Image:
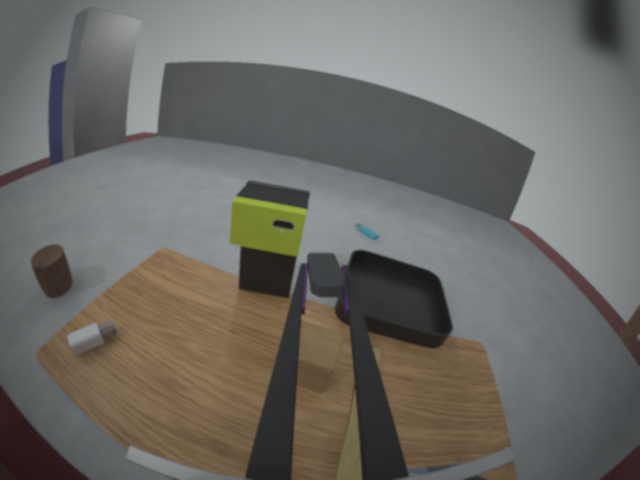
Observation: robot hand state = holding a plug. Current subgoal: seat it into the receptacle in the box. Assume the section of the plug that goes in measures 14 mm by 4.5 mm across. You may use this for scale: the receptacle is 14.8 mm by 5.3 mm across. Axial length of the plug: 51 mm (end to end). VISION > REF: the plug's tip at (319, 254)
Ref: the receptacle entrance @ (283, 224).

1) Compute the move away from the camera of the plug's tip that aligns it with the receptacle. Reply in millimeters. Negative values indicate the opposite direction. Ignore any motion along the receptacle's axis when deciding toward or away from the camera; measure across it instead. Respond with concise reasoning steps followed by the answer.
Tip at (319, 254), receptacle at (283, 224)
Gap along the axis ≈ 20.5 mm
Pushed straight in, it lands at (319, 239)
Its miss has a component of 10.7 px farther from the camera
Scale that way ≈ 1.26 px/mm
Offset = 10.7 / 1.26 = 8.5 mm
=> -8.5
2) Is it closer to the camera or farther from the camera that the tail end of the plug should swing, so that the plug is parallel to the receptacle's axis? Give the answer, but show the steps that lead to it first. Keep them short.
Tip at (319, 254)
50 mm back along its center line: (329, 291)
If it were straight, that would be at (320, 307)
The difference has a component of 15.6 px closer to the camera
At about 1.56 px/mm, that's 15.6 / 1.56 = 10.0 mm
Its tail end leans asin(10.0 / 50) = 12° that way, so its tip points farther from the camera
=> farther
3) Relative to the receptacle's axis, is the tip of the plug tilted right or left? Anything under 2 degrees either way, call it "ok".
left
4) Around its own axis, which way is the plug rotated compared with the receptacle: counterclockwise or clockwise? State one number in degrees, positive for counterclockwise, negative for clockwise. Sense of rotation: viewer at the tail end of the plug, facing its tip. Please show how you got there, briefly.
Across its tip, its midline runs from (308, 254) to (330, 254)
Matched to the receptacle, that would run from (309, 252) to (329, 256)
So it's rolled about 9° counterclockwise
=> 9
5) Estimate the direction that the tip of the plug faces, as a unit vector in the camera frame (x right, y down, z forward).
[-0.10, -0.30, 0.95]
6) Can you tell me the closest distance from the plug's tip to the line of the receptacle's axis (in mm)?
28.0 mm
